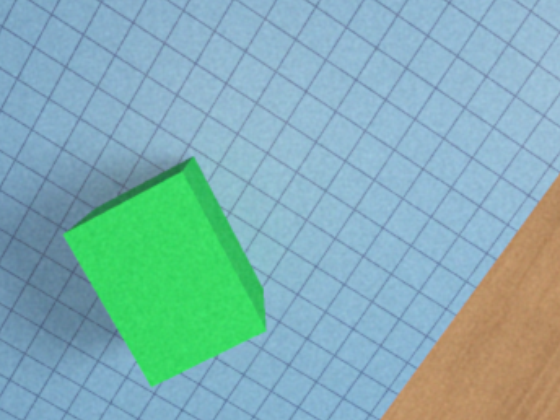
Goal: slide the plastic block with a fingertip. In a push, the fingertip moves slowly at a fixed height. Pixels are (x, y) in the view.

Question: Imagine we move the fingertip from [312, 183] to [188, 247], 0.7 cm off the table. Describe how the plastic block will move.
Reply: It slides along with almost no turn.
